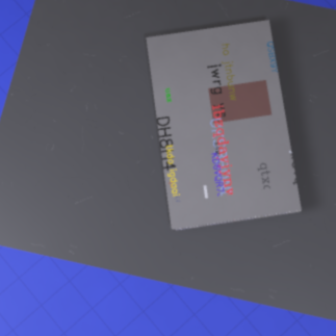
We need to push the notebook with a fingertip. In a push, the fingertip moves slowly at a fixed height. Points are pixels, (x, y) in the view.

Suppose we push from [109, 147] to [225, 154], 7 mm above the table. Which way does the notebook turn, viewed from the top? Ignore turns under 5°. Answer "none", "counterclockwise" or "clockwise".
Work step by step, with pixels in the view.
In the view, it goes mostly right.
The center of mass is at [222, 123].
The push's line passes below the center of mass.
Pushing right, below the center of mass, turns it counterclockwise.
Answer: counterclockwise
